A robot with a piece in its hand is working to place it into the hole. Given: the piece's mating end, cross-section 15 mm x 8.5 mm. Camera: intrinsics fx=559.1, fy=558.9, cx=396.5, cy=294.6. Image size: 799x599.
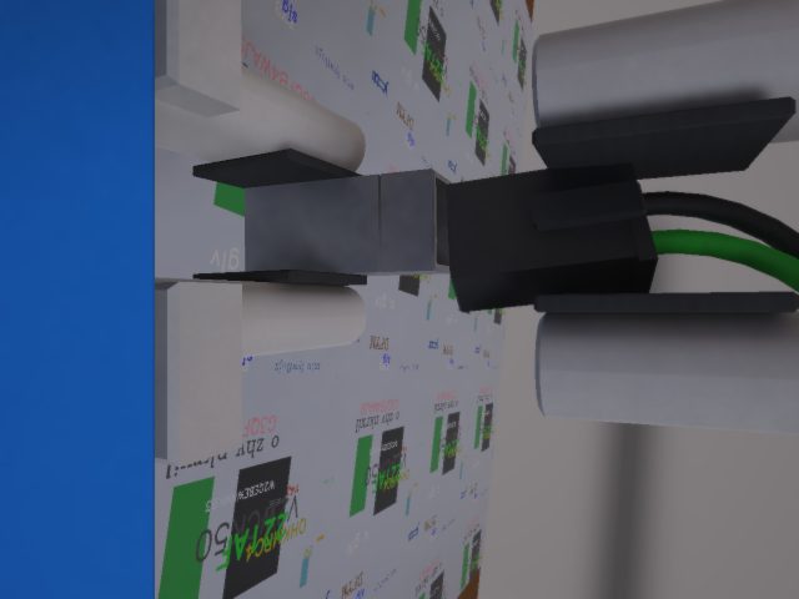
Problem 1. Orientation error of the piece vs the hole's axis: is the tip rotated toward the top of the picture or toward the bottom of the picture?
Down
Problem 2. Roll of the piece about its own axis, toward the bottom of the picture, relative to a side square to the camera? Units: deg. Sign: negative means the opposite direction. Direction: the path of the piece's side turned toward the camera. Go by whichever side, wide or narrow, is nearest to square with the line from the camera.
-35.9
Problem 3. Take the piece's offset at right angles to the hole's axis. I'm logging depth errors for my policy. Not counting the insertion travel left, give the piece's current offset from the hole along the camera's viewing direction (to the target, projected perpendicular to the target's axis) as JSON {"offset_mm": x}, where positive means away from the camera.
{"offset_mm": -29.1}
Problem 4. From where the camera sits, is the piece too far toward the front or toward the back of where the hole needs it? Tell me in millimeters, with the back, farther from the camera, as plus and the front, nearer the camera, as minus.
-29.1 mm
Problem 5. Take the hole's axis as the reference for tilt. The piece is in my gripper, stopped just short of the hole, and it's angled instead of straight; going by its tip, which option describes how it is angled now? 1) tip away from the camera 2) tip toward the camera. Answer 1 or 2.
2
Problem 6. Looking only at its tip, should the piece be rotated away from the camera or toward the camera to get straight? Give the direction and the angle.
Away from the camera, 11.1°
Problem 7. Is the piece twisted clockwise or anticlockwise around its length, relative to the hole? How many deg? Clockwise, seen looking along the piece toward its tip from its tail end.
29.1 degrees clockwise
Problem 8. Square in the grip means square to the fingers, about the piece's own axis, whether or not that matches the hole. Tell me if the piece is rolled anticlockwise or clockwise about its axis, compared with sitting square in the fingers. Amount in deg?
29.6 degrees clockwise
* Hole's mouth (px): (444, 223)
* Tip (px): (452, 248)
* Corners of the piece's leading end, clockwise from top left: (445, 184), (455, 223), (460, 312), (449, 278)
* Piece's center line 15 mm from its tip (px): (569, 232)
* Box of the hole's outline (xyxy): [435, 176, 451, 266]
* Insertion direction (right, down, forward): [-0.92, 0.01, 0.39]
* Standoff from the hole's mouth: 1.03 cm
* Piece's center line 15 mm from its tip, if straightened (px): (570, 242)
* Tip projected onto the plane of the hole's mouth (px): (382, 251)
